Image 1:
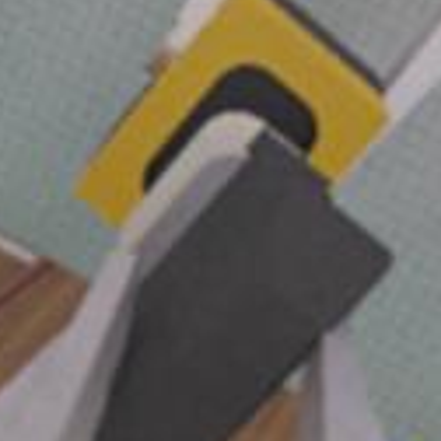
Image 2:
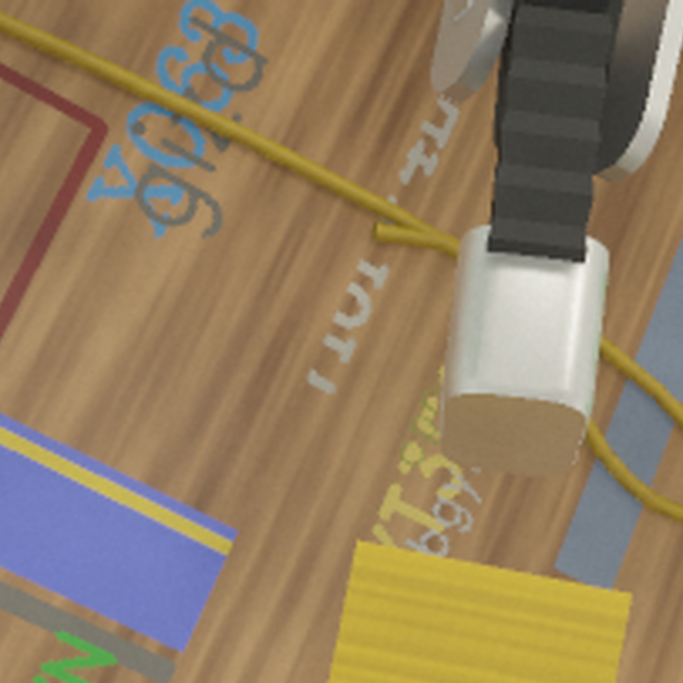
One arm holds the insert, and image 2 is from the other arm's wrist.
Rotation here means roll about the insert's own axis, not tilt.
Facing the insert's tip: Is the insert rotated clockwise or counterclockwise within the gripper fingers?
counterclockwise
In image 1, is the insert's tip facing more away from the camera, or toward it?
away
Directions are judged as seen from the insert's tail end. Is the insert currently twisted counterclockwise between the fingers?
no
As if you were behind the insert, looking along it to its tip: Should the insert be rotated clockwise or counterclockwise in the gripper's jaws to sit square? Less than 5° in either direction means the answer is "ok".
counterclockwise
